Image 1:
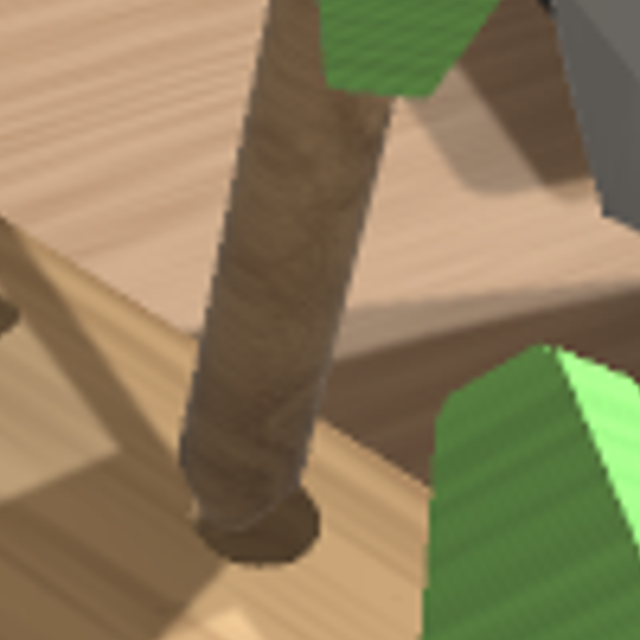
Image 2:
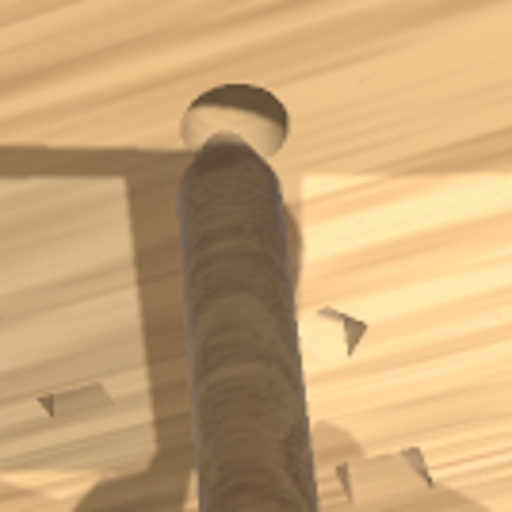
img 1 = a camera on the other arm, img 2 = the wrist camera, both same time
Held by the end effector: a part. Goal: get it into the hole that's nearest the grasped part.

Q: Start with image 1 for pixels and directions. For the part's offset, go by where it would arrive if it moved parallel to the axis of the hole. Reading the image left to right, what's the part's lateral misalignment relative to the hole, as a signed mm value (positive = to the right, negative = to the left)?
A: -2.0 mm

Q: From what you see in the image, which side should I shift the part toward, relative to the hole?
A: The right

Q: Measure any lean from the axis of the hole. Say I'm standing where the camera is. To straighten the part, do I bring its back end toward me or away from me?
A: Toward
